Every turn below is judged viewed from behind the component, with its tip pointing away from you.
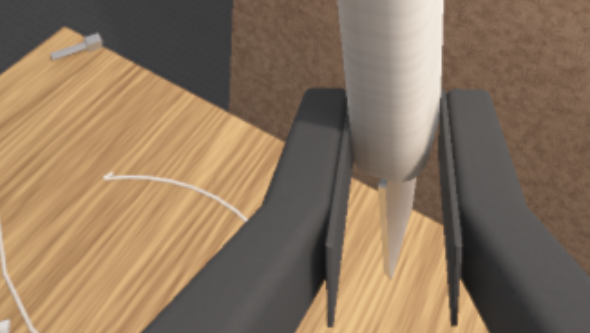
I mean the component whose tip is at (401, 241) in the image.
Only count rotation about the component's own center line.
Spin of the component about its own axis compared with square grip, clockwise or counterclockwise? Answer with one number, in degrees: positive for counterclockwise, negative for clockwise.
-15
